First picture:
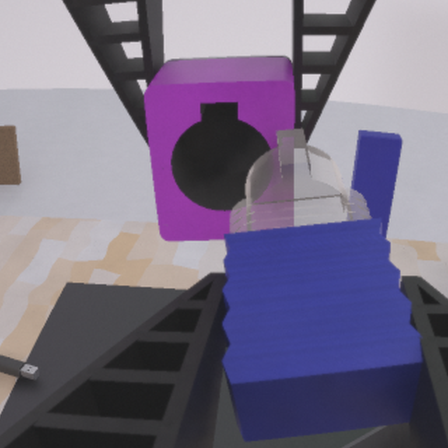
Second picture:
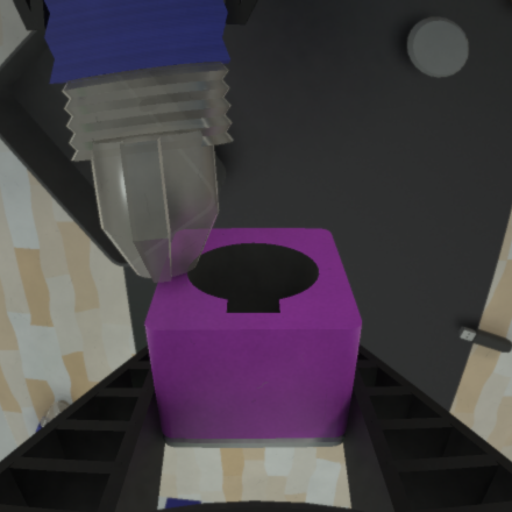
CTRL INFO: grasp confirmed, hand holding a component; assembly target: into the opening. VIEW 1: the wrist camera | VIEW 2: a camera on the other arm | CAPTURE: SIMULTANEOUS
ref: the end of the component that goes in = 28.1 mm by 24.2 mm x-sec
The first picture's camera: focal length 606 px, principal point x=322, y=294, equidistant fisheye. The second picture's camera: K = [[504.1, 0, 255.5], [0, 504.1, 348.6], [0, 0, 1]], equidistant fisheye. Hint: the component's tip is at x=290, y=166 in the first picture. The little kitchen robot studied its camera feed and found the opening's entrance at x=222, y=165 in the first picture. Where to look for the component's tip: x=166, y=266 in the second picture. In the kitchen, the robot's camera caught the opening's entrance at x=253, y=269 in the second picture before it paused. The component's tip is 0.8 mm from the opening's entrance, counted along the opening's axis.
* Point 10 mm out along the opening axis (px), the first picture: x=219, y=181
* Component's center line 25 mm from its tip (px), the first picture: x=298, y=217
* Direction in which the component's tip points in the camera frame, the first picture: [-0.12, -0.65, 0.75]
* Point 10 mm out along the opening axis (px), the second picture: x=252, y=224
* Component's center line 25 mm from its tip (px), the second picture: x=151, y=148
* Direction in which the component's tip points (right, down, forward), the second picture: [0.05, 0.86, 0.51]
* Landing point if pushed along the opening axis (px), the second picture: x=166, y=269
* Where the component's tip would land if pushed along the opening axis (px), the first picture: x=290, y=164

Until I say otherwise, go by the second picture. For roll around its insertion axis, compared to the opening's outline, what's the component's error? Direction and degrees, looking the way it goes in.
Counterclockwise 4°

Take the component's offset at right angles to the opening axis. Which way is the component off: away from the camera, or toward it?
away

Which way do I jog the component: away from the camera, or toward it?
toward

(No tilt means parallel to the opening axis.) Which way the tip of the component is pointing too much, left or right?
It points too much to the right.

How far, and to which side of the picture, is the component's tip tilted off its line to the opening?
2° to the right

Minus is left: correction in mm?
18.2 mm

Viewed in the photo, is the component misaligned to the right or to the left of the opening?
Left

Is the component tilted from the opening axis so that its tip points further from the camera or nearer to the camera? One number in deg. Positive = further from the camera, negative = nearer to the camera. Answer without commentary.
-5

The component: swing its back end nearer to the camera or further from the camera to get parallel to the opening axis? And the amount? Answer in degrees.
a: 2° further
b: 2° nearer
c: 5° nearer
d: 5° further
c
